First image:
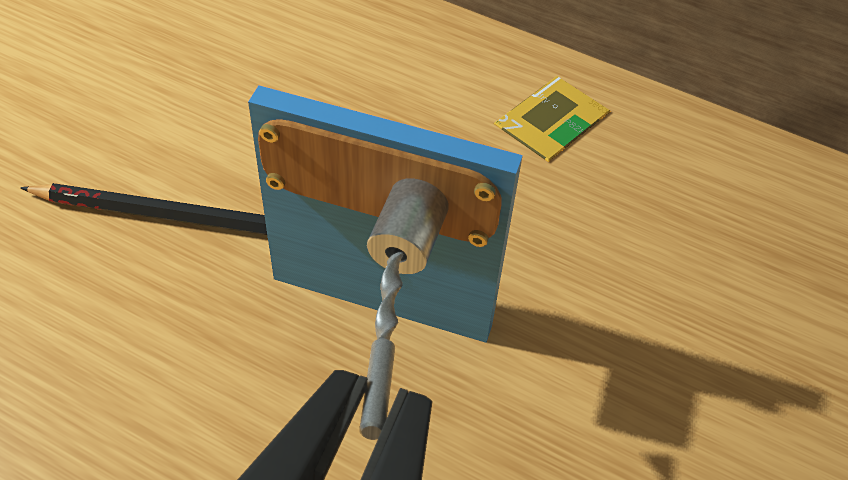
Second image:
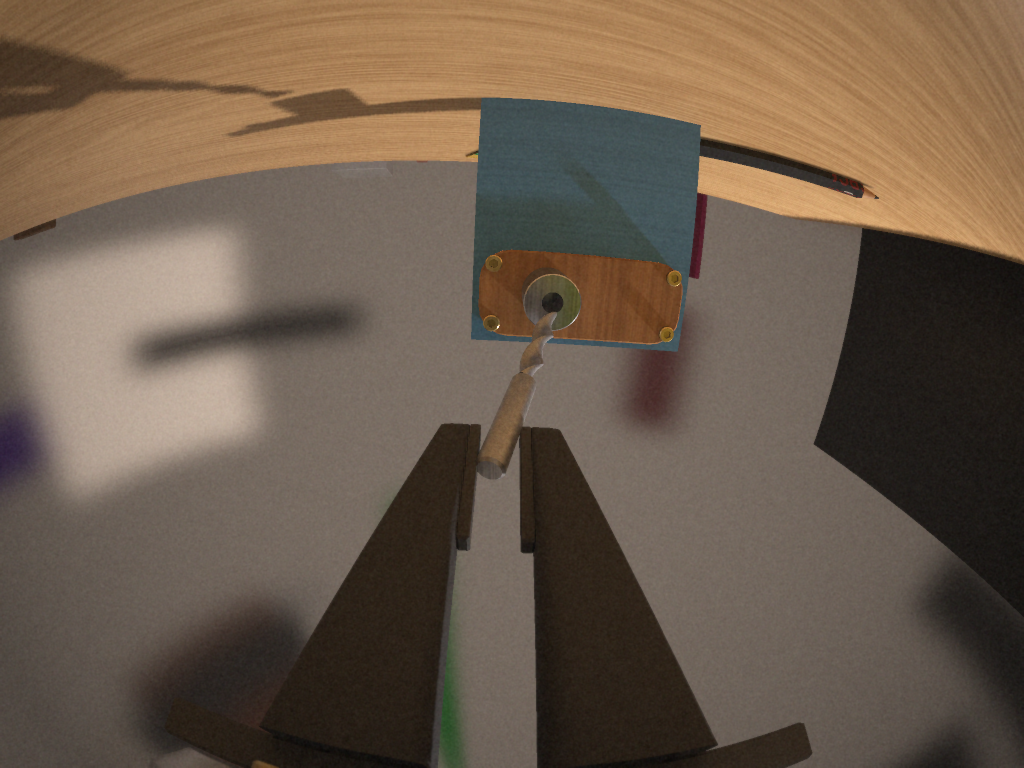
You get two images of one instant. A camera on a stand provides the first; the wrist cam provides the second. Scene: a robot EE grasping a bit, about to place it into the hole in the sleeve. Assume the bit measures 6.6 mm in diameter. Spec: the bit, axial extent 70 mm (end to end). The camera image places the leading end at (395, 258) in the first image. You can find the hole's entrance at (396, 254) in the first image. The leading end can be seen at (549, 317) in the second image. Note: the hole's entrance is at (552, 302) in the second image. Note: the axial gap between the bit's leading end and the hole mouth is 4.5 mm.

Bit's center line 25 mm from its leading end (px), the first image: (387, 312)
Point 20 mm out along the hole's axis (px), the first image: (374, 304)
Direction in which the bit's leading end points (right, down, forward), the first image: [0.06, -0.61, 0.79]
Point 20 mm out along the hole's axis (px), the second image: (559, 315)
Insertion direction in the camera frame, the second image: [0.00, -0.36, 0.93]
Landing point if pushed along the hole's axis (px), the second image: (548, 315)
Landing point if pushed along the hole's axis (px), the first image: (399, 247)
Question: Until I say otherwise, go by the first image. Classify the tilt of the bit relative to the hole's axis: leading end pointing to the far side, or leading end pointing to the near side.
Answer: Far side
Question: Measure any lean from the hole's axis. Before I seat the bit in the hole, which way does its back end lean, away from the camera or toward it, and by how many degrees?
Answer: Toward the camera, by 17 degrees.
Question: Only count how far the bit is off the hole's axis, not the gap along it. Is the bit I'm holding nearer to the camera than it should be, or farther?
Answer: It's nearer than it should be.
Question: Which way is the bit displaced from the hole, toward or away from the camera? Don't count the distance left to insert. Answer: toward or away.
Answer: toward
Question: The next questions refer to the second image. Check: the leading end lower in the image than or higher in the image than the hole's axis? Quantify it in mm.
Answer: 4 mm lower
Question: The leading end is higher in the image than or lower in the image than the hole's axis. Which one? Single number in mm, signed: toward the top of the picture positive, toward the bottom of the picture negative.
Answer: -4
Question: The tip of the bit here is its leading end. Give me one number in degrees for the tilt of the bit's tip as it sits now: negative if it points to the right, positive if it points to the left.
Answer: -14°
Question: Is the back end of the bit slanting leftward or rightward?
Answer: It slants leftward.
